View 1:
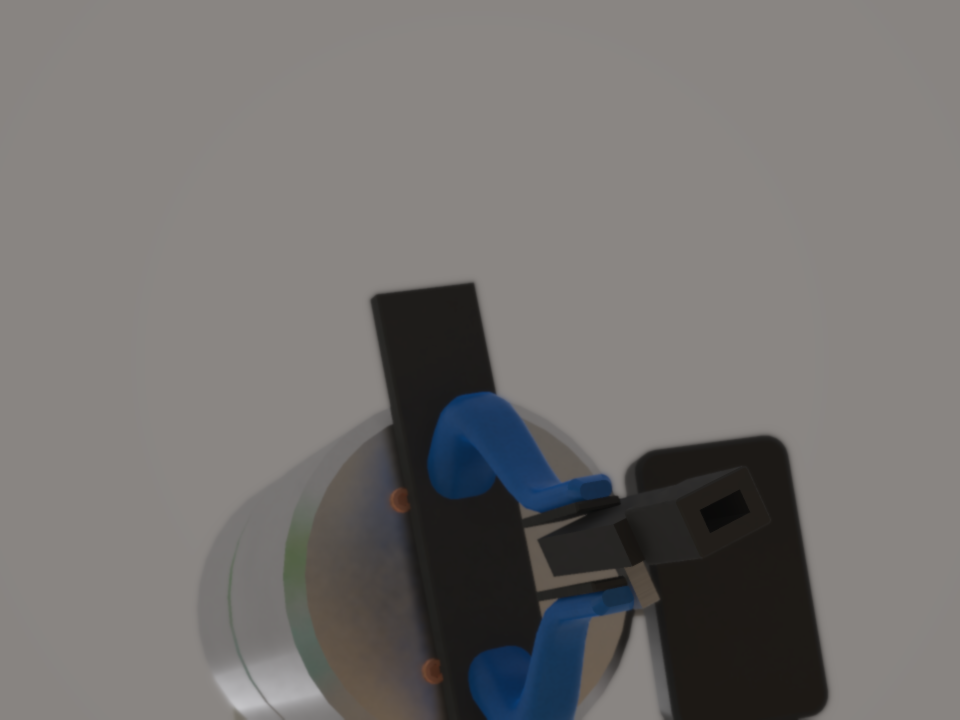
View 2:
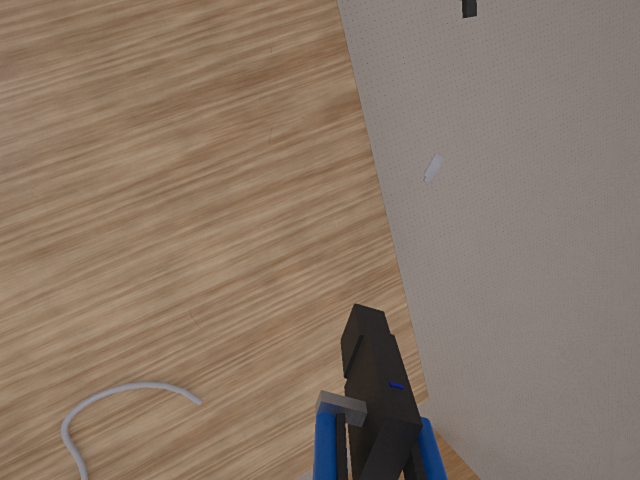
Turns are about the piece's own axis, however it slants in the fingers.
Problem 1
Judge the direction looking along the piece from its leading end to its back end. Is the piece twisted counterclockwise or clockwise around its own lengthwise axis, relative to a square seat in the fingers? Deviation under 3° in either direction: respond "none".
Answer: Counterclockwise
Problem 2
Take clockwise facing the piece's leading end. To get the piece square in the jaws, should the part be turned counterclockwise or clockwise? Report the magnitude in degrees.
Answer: Clockwise, 15°
